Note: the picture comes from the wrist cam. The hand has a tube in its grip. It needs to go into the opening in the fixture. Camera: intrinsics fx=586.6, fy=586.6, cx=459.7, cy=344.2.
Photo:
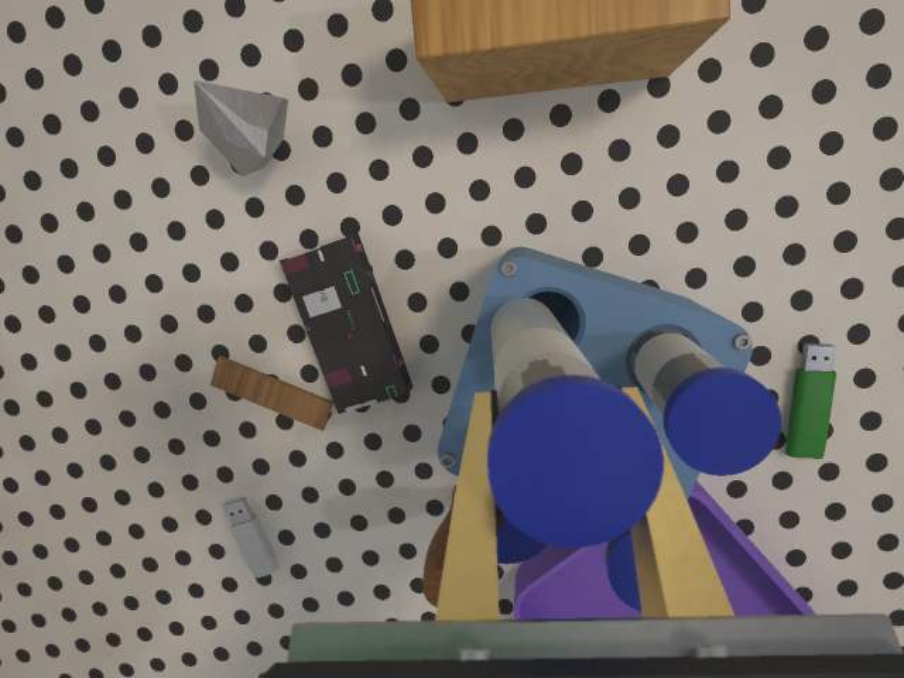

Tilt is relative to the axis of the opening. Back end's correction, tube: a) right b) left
b
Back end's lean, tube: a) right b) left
a
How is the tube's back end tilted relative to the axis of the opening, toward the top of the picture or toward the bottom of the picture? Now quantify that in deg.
up, 0.8 deg
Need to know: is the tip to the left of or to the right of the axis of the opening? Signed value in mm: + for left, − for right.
9.0
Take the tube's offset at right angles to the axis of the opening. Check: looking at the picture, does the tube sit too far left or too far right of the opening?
Too far left
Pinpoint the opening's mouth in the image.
[547, 324]
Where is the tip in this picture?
[523, 329]
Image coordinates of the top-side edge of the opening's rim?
[548, 291]
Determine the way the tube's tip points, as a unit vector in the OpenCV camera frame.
[0.04, -0.21, 0.98]
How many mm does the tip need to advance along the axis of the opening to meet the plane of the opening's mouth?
Can't tell exactly when looking along the axis: probably 0 to 14 mm. A look from the side would help.
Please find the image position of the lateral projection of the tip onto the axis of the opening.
[548, 327]
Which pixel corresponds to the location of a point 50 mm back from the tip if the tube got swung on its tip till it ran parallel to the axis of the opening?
[522, 364]
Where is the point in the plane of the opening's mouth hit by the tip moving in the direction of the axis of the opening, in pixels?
[523, 325]
